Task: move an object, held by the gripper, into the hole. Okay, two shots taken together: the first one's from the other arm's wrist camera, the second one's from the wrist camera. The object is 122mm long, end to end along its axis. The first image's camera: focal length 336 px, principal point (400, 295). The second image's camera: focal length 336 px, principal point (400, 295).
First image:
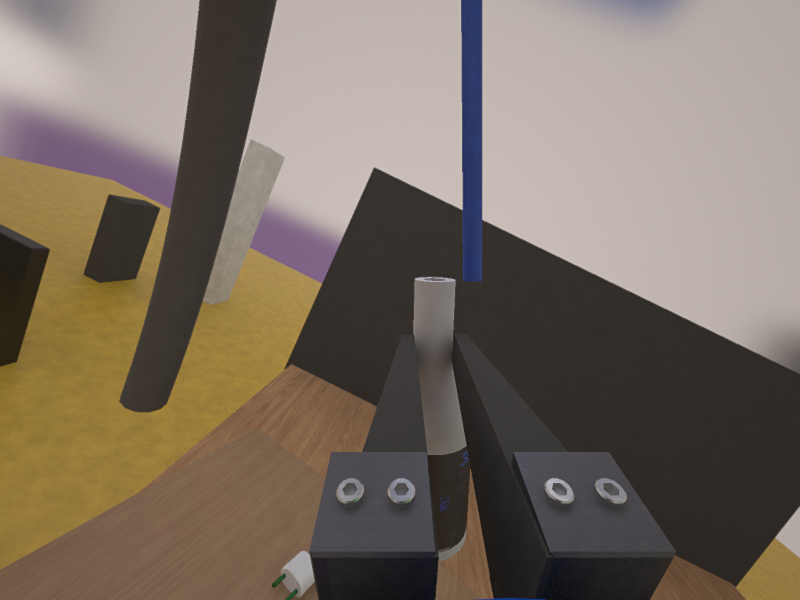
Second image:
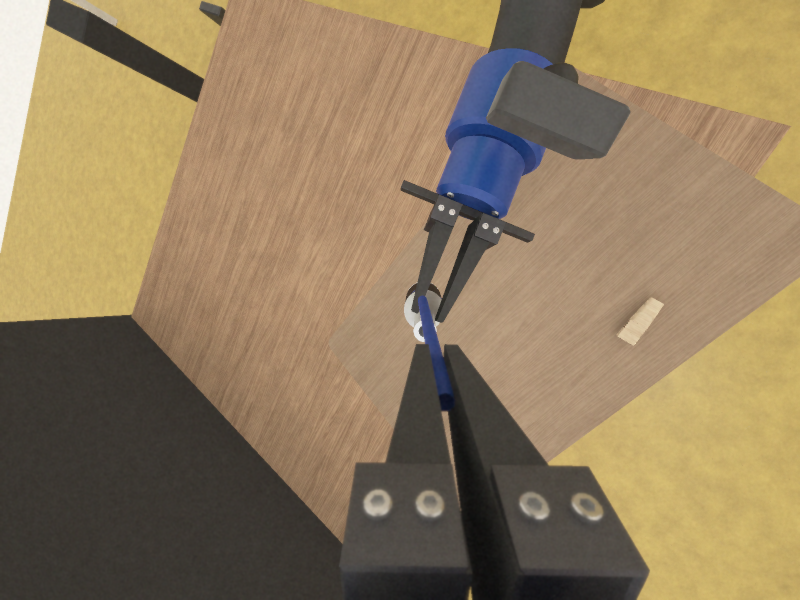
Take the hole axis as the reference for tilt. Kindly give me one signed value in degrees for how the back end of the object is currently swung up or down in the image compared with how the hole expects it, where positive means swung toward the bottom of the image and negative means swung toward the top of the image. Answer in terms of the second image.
+2°
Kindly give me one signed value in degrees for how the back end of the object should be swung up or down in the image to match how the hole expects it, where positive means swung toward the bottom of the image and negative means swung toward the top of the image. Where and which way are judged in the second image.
-2°
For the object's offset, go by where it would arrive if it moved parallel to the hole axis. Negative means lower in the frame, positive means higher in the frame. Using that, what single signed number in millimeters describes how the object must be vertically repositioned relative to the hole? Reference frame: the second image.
-21.4 mm
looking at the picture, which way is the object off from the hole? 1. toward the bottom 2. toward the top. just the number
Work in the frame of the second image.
2
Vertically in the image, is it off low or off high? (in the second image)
High
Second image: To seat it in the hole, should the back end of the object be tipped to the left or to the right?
left
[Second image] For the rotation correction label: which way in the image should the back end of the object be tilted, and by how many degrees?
Left, 3°
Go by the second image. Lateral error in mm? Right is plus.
-2.0 mm
